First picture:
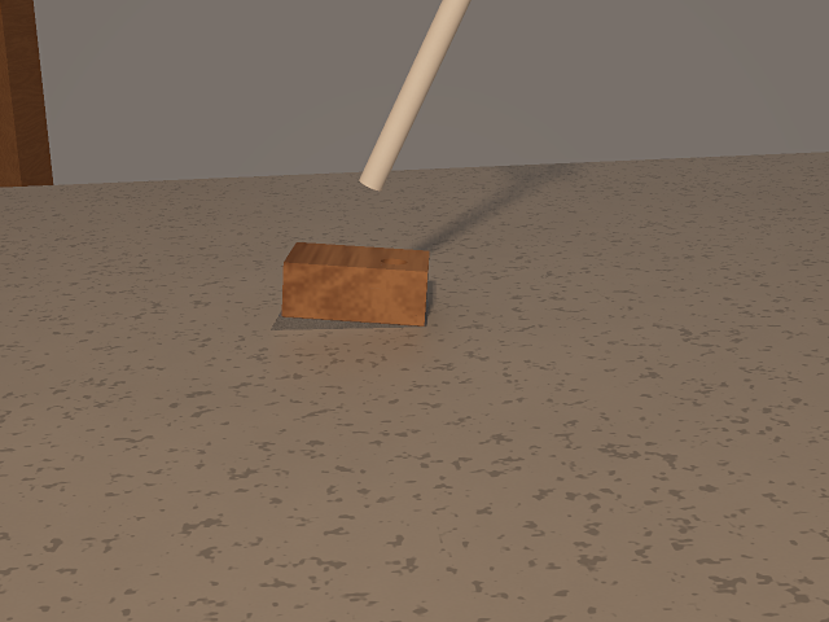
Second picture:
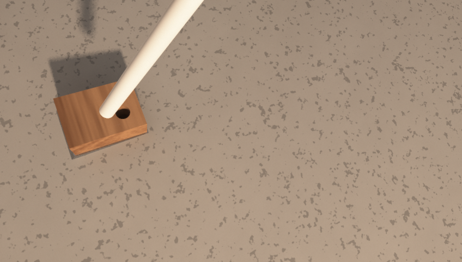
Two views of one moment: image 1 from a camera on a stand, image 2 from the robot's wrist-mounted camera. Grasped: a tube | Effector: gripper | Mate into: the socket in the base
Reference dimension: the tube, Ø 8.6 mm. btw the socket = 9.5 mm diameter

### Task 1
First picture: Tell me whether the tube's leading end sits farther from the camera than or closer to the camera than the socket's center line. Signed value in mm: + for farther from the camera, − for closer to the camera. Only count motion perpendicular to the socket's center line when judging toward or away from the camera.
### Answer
-6.3
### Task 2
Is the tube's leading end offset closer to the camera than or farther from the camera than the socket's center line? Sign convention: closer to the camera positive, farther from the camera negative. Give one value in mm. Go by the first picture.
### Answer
6.3
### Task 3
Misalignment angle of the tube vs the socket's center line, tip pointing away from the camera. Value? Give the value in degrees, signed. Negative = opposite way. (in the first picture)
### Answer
4
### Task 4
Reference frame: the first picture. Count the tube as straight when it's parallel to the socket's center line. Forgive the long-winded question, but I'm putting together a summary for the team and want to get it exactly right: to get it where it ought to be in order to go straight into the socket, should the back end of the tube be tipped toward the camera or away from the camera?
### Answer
Away
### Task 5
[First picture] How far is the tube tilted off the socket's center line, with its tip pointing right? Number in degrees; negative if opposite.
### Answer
-22
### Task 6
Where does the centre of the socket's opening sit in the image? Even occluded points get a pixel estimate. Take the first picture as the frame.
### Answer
(394,261)
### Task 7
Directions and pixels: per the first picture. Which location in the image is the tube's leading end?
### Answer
(370,185)
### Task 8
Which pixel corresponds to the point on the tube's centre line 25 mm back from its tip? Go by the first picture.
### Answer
(400,119)
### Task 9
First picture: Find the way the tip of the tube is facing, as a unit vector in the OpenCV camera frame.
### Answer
[-0.43, 0.86, 0.28]
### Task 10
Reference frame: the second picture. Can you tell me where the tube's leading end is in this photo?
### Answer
(106,111)
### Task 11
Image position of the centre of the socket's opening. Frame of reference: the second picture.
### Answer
(122,112)
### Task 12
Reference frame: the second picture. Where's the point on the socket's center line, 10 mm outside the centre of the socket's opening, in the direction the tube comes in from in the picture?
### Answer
(121,107)
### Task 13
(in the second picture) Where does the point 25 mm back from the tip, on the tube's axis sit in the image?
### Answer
(120,92)
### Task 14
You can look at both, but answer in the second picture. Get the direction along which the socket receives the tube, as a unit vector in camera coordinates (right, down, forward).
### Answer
[-0.23, 0.28, 0.93]
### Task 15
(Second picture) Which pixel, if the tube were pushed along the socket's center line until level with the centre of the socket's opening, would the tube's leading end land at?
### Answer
(111,125)
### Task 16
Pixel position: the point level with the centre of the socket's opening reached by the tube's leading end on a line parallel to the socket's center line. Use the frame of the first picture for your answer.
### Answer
(366,264)
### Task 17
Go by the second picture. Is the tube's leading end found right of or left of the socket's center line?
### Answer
left
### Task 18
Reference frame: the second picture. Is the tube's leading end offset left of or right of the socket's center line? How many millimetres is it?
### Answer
9.0 mm left
